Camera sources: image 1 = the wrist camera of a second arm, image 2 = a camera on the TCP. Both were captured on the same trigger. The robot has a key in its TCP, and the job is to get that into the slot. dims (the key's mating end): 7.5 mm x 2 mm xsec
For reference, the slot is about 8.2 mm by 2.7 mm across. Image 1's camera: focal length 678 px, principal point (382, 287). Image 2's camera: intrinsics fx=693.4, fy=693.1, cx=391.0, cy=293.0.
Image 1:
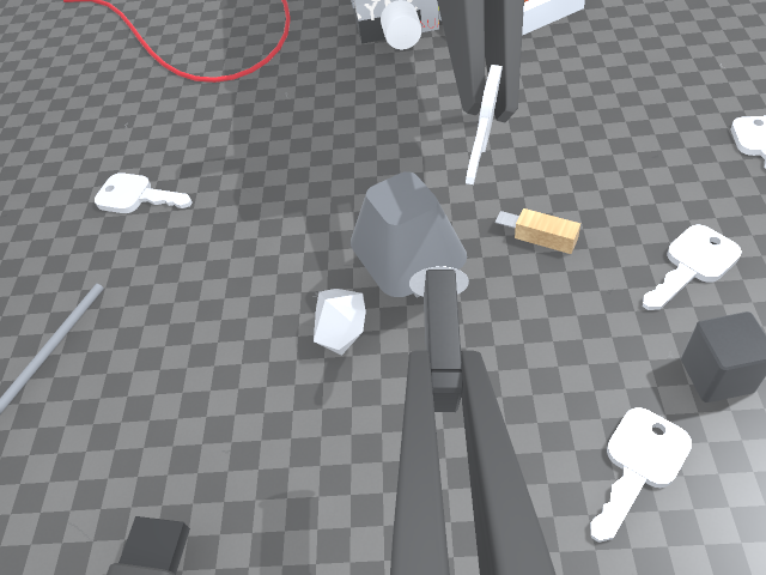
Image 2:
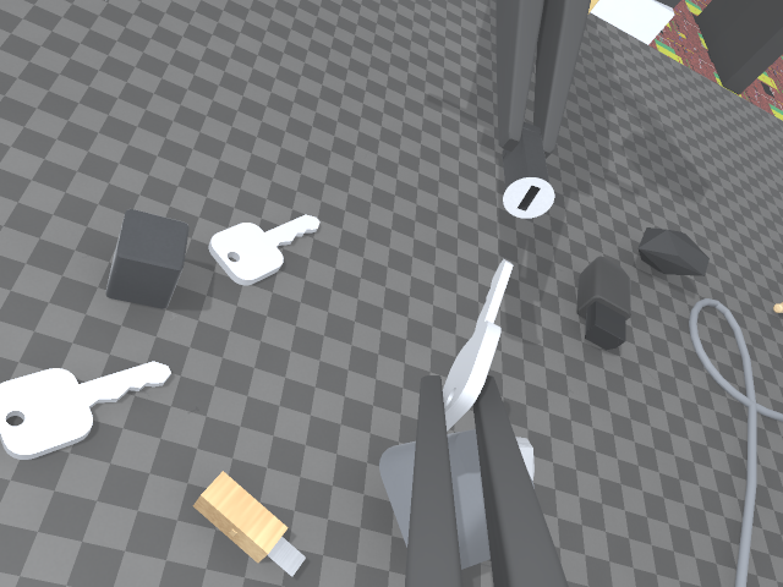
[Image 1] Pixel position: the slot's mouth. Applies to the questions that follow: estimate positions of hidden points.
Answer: (438, 283)
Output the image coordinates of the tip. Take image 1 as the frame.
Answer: (469, 180)
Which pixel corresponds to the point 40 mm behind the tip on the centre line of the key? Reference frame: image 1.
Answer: (491, 95)
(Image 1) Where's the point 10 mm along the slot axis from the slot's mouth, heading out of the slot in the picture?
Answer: (437, 247)
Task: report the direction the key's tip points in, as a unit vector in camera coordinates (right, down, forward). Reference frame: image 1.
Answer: [-0.24, 0.72, -0.66]
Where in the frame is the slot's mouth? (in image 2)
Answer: (528, 198)
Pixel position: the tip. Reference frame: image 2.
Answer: (505, 263)
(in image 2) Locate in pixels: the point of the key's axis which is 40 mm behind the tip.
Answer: (456, 404)
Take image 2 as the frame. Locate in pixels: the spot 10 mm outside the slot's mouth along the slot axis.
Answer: (531, 221)
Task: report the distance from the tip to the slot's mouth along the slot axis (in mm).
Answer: 30.1 mm
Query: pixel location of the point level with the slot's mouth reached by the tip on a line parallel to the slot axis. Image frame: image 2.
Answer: (498, 186)
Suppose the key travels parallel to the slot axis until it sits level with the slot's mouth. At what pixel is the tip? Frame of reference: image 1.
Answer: (478, 282)
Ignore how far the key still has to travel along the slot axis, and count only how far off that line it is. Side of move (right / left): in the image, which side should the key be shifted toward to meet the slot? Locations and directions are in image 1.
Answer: Left
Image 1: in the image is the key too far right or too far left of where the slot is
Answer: too far right
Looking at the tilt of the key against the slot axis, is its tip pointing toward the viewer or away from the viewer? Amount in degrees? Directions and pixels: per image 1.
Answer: toward, 12°
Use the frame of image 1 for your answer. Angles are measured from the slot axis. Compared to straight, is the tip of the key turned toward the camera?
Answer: Yes
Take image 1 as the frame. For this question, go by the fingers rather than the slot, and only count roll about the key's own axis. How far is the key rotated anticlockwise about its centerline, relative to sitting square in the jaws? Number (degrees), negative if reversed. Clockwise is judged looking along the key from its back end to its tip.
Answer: -19
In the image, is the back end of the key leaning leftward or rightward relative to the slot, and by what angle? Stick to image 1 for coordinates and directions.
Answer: Rightward, 12°
